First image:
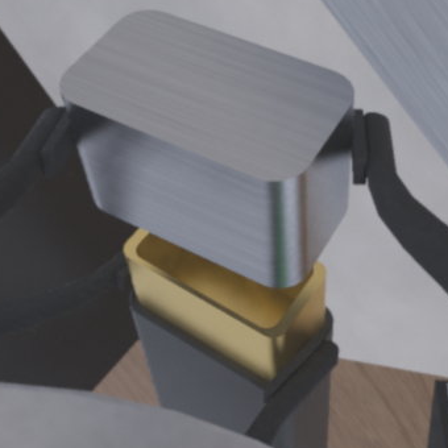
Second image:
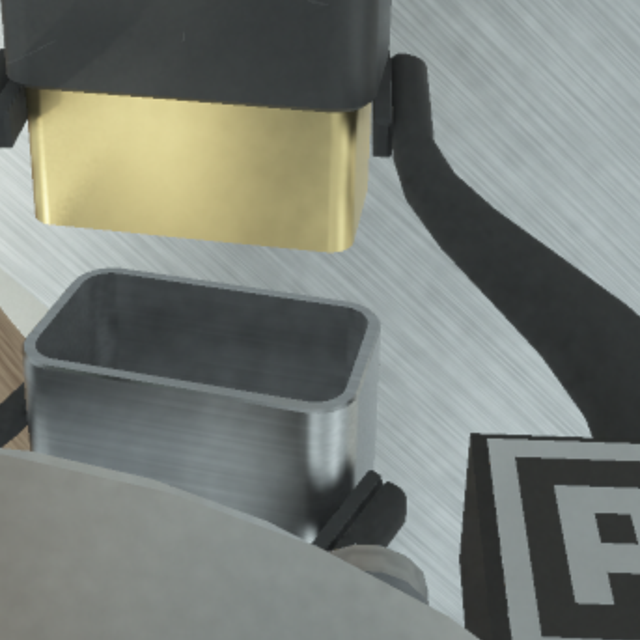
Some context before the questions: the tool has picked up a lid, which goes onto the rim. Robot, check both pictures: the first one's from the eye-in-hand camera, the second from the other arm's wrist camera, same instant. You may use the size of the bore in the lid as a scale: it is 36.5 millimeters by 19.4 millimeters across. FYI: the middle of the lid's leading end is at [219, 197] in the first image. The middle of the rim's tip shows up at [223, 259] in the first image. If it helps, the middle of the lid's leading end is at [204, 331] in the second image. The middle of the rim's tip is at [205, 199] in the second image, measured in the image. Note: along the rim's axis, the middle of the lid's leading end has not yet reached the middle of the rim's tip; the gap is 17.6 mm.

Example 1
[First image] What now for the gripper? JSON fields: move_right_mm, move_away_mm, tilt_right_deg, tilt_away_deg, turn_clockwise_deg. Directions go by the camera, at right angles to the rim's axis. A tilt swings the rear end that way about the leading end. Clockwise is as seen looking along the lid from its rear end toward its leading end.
{"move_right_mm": -0.6, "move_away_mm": 0.1, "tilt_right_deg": 0, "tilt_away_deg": 0, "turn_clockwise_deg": 4}
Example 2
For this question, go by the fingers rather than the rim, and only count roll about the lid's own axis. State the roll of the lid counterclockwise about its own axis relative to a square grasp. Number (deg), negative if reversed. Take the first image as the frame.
-26
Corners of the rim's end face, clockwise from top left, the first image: [177, 187], [332, 267], [277, 343], [117, 251]
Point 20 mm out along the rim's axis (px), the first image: [214, 188]
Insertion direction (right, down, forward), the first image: [0.03, 0.68, 0.74]
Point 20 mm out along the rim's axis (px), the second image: [208, 351]
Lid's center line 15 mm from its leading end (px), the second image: [206, 436]
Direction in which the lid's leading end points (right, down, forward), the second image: [0.01, -0.93, -0.36]
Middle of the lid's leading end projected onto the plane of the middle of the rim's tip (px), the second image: [202, 197]
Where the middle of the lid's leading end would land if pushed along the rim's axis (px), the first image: [227, 259]
